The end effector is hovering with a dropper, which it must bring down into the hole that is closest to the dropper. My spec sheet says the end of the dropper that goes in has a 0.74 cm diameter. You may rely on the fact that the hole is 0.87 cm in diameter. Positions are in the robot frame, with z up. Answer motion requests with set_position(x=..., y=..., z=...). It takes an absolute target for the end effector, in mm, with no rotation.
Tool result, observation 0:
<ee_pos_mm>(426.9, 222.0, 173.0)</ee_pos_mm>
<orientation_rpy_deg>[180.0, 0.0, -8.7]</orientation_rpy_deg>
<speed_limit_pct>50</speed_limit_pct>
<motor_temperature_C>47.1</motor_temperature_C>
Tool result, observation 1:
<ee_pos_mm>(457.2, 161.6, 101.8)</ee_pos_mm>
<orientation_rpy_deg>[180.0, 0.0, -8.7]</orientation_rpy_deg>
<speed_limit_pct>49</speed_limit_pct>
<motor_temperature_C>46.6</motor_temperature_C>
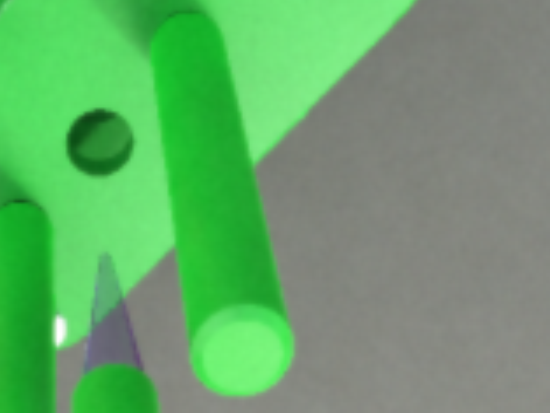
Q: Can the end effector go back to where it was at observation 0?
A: set_position(x=426.9, y=222.0, z=173.0)
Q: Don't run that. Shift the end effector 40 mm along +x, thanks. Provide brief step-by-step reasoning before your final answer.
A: Now at (457.2, 161.6, 101.8)
Move by (40.0, 0.0, 0.0)
x: 457.2 + 40.0 = 497.2
y: 161.6 + 0.0 = 161.6
z: 101.8 + 0.0 = 101.8
=> set_position(x=497.2, y=161.6, z=101.8)
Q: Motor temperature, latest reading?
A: 46.6 C
